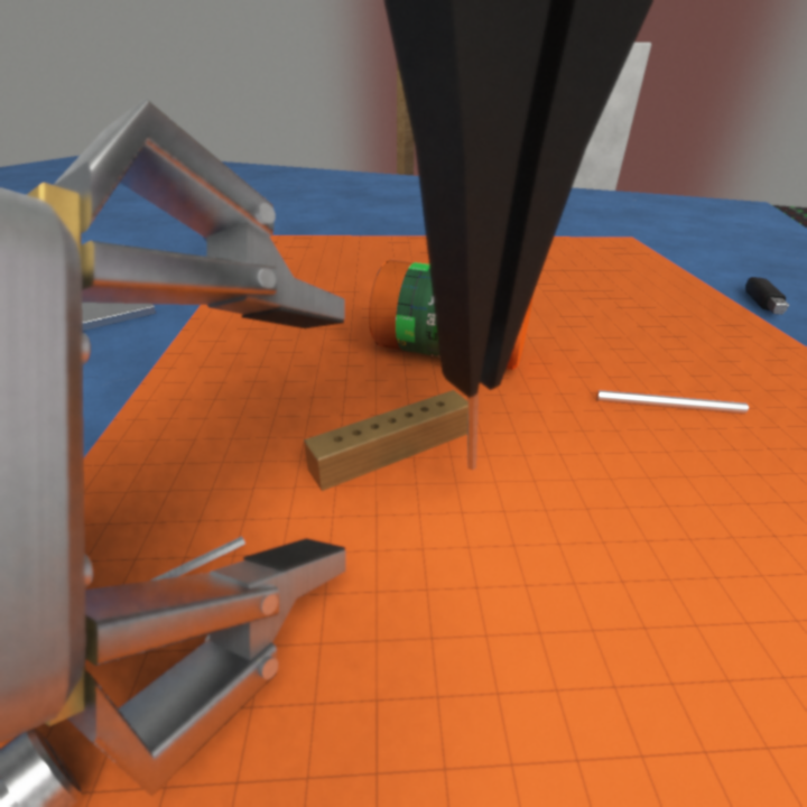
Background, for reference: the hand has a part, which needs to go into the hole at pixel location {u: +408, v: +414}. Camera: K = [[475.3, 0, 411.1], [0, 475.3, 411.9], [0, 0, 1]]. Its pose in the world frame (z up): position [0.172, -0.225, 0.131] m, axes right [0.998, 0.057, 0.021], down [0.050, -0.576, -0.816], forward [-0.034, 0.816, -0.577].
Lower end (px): [471, 466]
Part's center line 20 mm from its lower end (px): [472, 434]
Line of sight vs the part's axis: 30°
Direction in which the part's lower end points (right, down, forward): [0.09, 0.59, 0.80]
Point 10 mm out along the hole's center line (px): [409, 394]

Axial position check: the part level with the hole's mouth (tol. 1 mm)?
No
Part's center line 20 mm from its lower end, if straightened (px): [477, 420]

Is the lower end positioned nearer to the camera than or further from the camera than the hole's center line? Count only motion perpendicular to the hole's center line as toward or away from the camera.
Nearer

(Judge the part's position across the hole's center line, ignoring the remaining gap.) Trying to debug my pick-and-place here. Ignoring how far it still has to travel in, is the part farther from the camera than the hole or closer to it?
Closer

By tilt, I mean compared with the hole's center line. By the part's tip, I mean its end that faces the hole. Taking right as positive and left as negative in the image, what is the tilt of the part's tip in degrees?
5°

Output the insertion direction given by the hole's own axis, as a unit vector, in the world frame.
[0.00, 0.00, -1.00]

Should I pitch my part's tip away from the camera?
No.

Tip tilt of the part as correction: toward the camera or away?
As correction, the tip should be tilted 19° toward the camera.

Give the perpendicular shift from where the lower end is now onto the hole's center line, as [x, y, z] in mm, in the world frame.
[-24.3, 34.6, 0.0]

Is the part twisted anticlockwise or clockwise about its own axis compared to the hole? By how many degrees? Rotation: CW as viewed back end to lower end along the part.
Hard to tell from this view: probably between 20° clockwise and 35° anticlockwise. A closer look or another angle would help.

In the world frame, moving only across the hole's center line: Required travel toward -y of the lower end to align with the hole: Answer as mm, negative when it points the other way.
-34.6

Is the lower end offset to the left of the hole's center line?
No

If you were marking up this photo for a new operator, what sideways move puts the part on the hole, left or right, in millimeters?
Left, 25.3 mm
